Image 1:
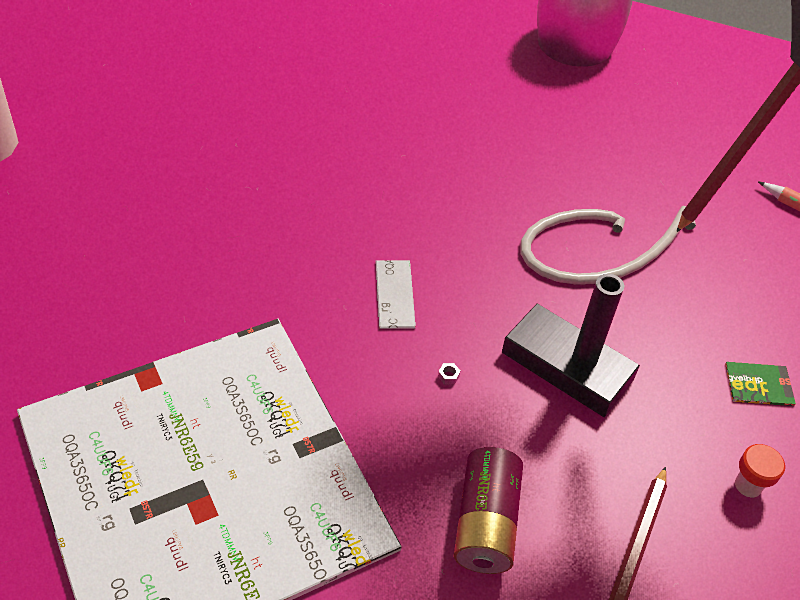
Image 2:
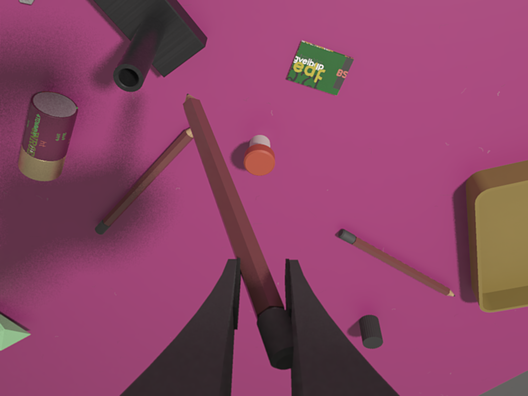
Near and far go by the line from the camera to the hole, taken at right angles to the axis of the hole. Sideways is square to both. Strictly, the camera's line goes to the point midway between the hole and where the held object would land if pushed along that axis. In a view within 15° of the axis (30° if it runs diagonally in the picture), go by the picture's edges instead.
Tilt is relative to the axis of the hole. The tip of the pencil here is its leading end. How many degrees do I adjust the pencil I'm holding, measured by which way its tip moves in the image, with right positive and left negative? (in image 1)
14°

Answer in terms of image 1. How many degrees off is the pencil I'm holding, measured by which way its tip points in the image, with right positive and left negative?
-14°

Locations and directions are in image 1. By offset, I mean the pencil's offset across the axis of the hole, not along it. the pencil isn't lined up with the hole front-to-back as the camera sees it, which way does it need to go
forward, toward the camera

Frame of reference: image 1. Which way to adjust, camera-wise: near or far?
Near.

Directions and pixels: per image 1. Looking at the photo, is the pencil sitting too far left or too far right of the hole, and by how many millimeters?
Too far right, 19.8 mm

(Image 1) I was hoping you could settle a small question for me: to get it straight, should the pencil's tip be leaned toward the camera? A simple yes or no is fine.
No
